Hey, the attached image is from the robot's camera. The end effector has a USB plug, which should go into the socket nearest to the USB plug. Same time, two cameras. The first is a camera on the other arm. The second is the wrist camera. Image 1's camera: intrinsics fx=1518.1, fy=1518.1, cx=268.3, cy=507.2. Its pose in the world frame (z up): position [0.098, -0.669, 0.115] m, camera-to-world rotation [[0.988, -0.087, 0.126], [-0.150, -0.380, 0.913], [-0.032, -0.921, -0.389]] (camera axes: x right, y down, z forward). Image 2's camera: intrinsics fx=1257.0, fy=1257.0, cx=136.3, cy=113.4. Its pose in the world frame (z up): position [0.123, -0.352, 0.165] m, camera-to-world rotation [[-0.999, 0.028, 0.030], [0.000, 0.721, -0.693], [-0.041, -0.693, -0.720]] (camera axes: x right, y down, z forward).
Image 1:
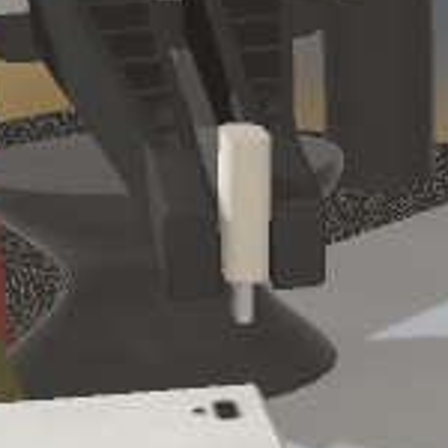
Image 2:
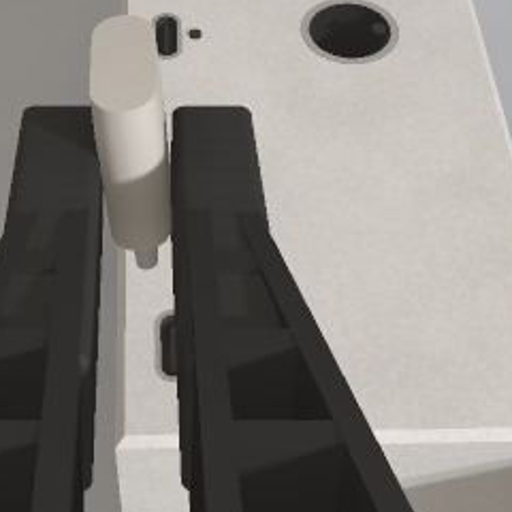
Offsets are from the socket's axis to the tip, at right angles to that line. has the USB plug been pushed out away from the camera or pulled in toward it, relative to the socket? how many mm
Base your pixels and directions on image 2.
pushed out away from the camera, 3.3 mm
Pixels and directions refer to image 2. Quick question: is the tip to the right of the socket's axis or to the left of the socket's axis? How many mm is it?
Left, 2.6 mm
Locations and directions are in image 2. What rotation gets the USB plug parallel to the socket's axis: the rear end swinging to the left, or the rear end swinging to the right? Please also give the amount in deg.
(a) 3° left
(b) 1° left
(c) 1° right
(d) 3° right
d
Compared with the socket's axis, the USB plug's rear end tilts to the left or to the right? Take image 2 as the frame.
Left
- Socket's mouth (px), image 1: [226, 409]
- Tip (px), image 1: [241, 316]
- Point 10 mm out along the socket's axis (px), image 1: [223, 350]
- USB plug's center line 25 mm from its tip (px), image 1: [244, 154]
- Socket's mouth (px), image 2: [173, 345]
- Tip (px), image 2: [147, 242]
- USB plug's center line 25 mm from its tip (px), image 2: [125, 85]
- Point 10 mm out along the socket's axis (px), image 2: [172, 297]
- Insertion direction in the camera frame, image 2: [0.04, 0.69, 0.72]
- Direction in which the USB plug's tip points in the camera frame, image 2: [0.09, 0.71, 0.70]
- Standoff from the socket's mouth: 16.3 mm
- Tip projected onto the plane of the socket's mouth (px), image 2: [151, 323]
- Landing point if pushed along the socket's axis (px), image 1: [245, 415]
